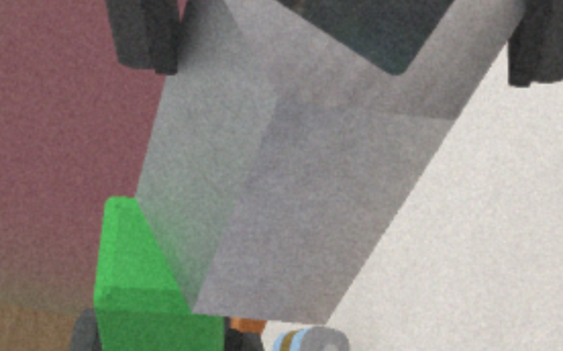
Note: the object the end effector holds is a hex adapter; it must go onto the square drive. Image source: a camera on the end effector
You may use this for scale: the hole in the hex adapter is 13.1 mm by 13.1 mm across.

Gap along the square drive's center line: 3.0 mm
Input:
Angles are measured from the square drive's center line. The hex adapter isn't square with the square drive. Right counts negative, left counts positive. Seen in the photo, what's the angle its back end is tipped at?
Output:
-9°
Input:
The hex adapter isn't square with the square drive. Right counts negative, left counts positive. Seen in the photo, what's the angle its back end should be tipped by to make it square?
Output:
9°
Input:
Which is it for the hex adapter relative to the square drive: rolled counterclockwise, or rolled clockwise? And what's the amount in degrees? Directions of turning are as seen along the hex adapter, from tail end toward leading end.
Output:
29° clockwise
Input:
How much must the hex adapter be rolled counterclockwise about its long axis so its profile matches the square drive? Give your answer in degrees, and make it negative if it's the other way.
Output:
29
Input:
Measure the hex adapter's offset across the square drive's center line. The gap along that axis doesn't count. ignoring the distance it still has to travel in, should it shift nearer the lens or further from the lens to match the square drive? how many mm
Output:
nearer the lens, 2.3 mm
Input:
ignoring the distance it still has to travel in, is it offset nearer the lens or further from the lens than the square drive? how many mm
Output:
further from the lens, 2.3 mm
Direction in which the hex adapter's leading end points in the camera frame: [-0.21, 0.52, 0.83]
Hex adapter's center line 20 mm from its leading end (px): (301, 129)
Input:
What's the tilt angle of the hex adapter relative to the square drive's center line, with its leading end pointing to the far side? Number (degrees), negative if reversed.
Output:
1
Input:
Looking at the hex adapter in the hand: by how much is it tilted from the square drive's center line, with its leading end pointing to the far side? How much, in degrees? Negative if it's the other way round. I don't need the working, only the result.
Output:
1
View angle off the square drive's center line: 23°
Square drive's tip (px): (158, 247)
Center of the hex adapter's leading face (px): (263, 212)
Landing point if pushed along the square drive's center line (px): (263, 224)
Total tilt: 9°
